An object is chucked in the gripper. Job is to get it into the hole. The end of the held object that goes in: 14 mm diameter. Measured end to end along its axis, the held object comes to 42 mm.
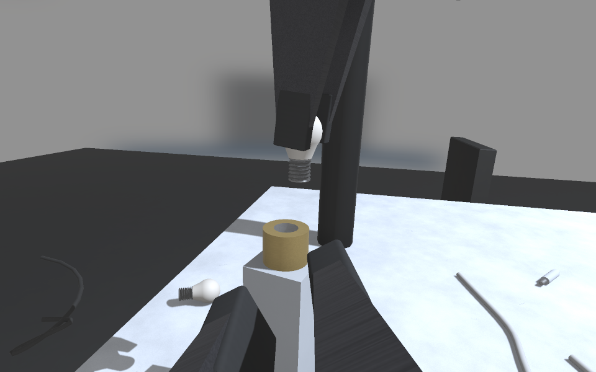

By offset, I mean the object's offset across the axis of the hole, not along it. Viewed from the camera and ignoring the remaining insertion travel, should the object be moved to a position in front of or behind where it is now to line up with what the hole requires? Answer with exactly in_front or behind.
in_front

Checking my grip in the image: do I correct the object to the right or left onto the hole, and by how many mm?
Left, 7.2 mm

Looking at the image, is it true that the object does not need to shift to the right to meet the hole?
Yes

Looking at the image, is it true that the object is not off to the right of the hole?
No
